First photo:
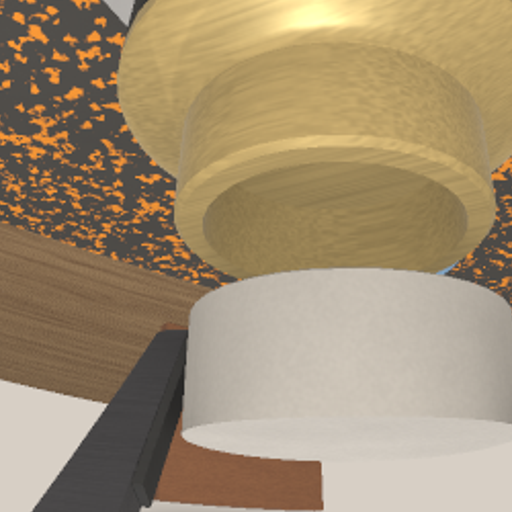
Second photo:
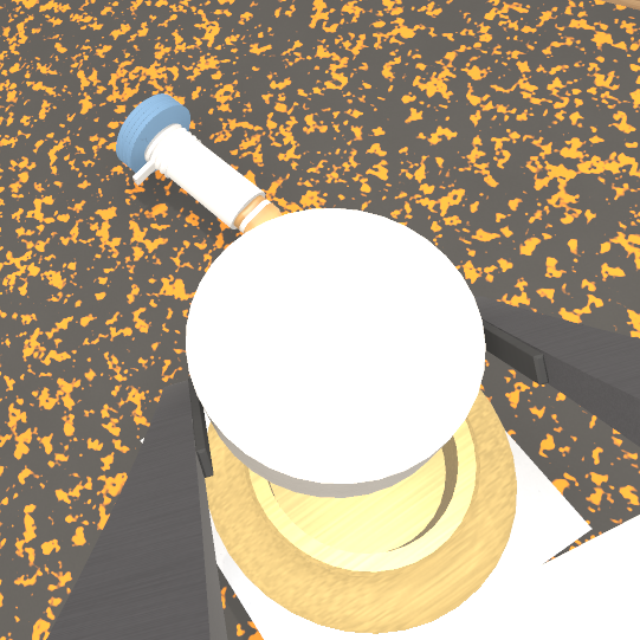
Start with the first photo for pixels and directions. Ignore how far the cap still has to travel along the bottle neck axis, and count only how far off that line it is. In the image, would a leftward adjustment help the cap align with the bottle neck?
Yes
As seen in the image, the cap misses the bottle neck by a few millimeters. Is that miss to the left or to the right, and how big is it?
To the right, 2 mm
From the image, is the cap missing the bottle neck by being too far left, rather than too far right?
No
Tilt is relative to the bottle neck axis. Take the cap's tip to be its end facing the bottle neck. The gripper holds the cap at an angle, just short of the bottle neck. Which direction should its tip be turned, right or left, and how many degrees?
Left, 2 degrees
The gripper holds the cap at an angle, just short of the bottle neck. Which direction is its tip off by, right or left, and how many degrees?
Right, 2 degrees
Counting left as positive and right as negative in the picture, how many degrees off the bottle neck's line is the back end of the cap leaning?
2°
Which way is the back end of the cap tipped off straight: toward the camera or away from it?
The back end is tipped away from the camera.
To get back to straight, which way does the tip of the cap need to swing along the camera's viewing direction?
Away from the camera
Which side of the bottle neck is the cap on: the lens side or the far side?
the far side
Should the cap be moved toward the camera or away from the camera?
toward the camera
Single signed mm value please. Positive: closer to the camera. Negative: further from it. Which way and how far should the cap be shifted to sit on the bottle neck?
18
